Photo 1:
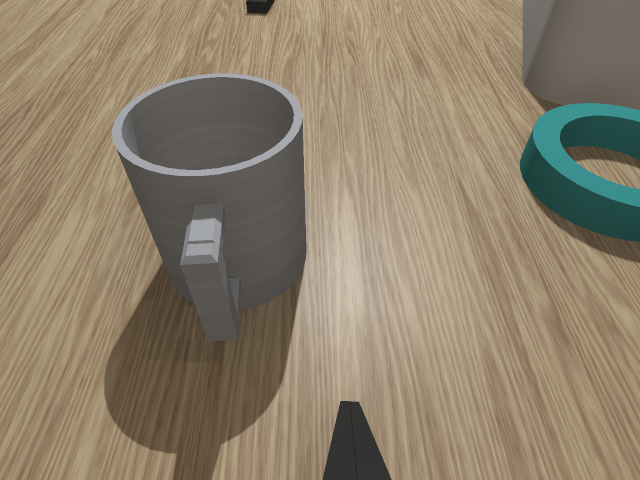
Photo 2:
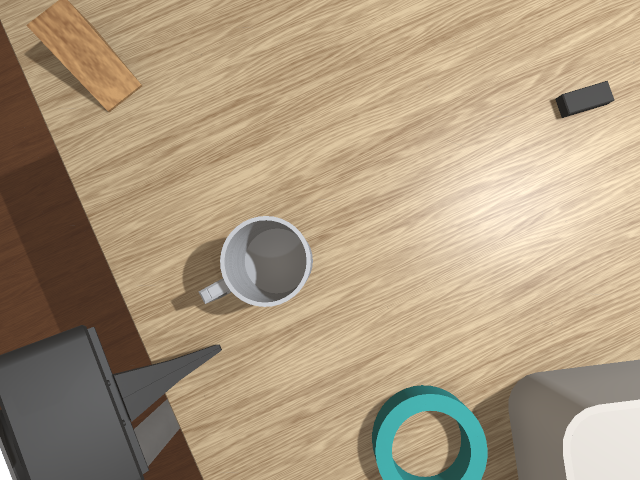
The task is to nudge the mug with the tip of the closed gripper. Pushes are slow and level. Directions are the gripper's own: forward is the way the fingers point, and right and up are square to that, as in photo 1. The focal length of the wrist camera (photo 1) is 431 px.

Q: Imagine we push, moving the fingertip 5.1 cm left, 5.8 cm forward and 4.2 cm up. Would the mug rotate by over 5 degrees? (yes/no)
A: no

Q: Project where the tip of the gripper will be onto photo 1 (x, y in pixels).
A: (245, 266)

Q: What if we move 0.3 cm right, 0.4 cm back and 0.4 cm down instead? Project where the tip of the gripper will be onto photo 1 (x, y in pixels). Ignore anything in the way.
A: (357, 428)

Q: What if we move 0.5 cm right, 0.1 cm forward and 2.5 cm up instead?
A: (363, 353)
